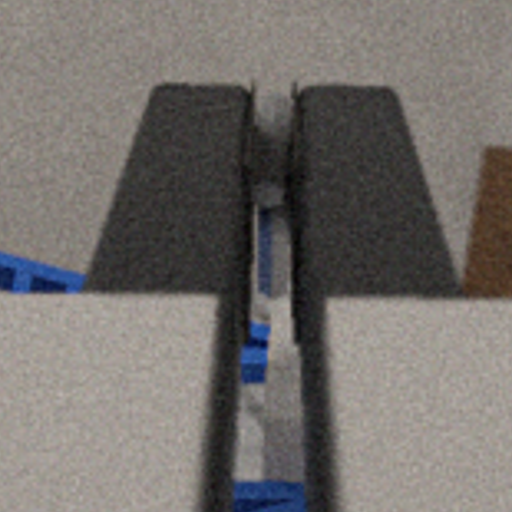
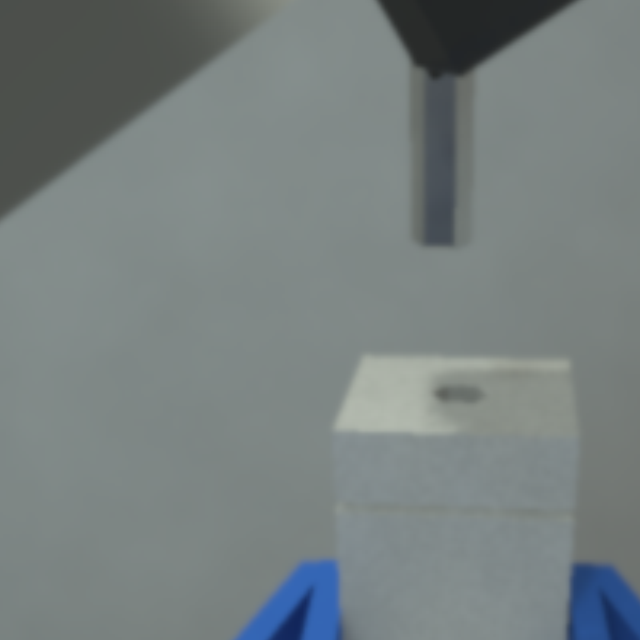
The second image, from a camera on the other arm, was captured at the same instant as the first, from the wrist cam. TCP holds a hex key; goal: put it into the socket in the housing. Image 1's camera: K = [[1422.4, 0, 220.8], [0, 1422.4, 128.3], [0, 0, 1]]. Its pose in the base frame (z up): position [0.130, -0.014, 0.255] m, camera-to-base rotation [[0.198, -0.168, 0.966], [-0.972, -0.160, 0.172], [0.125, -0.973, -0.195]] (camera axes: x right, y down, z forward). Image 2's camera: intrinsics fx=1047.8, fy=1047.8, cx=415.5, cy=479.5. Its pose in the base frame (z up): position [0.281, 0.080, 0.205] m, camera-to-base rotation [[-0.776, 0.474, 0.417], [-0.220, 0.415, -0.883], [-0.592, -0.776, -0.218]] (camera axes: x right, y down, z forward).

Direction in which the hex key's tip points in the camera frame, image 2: [0.00, 0.91, 0.42]
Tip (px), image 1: (273, 287)
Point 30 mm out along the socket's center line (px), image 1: (345, 220)
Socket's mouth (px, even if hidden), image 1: (334, 361)
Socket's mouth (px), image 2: (460, 392)
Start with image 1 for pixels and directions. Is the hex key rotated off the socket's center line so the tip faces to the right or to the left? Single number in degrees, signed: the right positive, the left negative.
0
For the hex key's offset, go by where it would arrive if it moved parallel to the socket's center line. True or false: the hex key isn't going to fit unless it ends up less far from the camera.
True
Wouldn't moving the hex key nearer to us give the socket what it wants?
Yes
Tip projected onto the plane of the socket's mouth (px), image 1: (272, 350)
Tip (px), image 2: (441, 244)
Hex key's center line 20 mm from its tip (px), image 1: (274, 186)
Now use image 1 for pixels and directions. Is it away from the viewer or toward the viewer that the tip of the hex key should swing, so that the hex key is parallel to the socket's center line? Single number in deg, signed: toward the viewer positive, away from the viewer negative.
0
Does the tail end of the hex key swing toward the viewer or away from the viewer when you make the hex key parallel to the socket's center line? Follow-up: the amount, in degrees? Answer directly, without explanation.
0°
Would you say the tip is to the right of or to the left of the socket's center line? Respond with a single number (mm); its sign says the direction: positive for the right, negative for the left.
-8.4
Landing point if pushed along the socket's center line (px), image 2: (440, 431)
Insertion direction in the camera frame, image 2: [0.00, 0.91, 0.42]
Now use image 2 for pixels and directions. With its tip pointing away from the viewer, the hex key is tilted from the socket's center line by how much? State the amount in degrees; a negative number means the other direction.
0
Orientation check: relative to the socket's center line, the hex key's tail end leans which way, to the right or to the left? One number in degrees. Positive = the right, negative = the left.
0
